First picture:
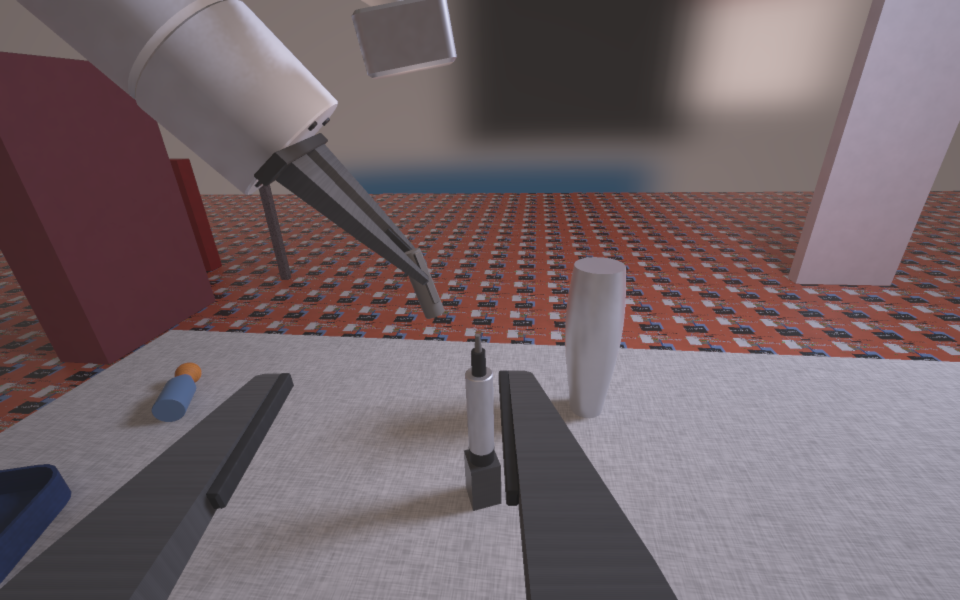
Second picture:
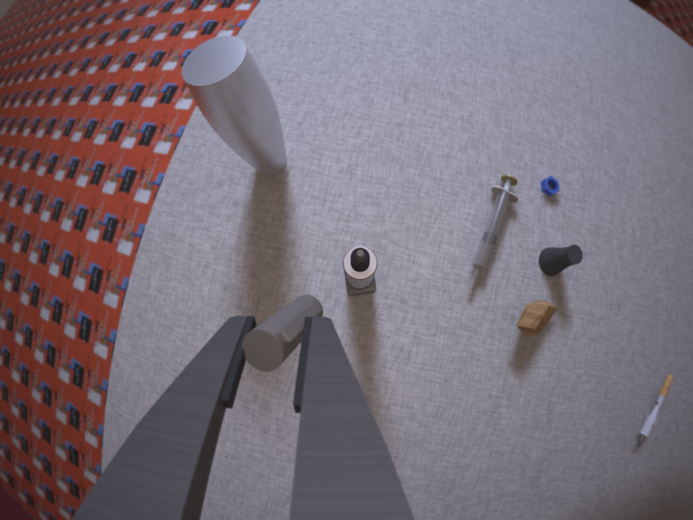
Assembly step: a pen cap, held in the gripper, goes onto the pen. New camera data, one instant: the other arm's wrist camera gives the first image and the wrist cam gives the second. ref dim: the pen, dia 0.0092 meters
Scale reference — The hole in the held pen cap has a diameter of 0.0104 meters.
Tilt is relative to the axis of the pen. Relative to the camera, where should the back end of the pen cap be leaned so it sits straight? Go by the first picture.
Toward the camera
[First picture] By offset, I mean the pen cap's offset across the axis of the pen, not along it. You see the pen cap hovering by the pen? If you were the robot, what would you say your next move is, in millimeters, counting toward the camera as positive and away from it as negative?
+18.4 mm
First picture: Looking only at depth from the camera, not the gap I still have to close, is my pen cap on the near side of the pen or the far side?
It's on the far side.
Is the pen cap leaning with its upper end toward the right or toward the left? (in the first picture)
Its upper end is leaning toward the left.
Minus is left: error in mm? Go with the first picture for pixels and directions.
-24.2 mm
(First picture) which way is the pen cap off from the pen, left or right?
left
